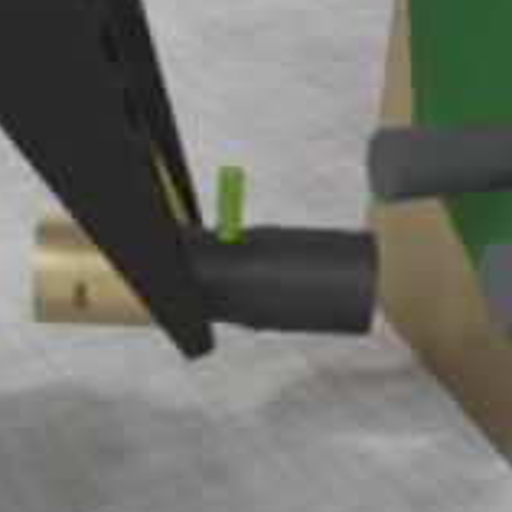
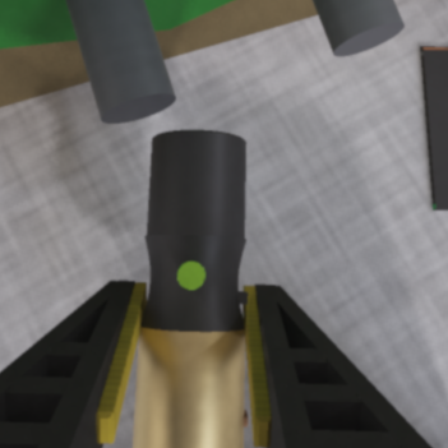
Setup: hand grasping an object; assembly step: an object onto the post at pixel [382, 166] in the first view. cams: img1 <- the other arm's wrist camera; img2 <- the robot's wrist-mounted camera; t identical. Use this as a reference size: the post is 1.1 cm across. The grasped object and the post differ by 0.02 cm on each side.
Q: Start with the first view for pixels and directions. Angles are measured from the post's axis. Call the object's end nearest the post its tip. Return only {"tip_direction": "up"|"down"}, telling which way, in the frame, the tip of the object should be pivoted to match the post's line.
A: {"tip_direction": "up"}
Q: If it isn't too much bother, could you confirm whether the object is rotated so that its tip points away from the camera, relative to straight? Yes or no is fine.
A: No
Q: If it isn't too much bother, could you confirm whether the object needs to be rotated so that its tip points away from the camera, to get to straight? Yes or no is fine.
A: Yes
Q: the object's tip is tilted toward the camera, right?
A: yes
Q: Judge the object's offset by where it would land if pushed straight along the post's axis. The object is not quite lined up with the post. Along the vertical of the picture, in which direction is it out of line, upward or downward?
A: Downward
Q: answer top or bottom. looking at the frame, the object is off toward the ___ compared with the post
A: bottom
